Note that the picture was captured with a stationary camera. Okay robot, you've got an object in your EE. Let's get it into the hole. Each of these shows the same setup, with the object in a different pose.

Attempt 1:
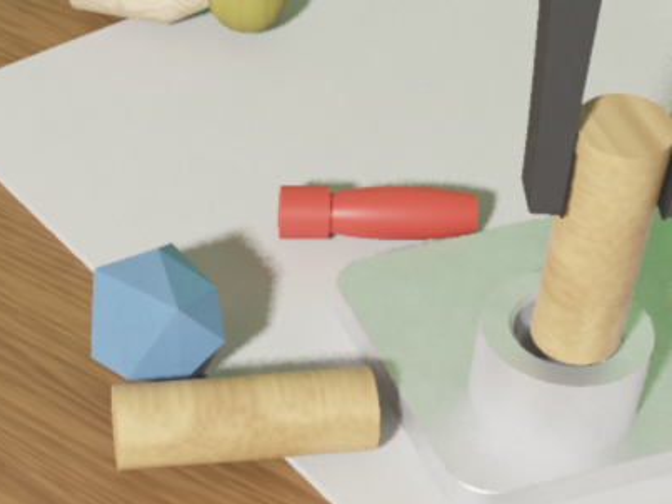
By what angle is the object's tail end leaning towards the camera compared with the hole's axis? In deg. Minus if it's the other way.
4
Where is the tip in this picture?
[575, 331]
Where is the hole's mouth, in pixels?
[566, 326]
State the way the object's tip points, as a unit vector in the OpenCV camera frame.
[0.02, 0.66, 0.75]

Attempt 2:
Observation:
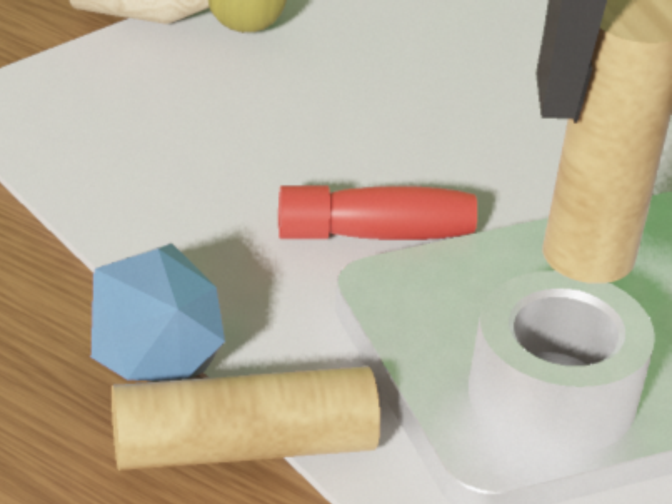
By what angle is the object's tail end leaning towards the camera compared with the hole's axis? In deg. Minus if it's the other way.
0
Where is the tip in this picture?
[589, 253]
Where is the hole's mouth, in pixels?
[566, 326]
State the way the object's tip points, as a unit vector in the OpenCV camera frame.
[0.01, 0.71, 0.70]
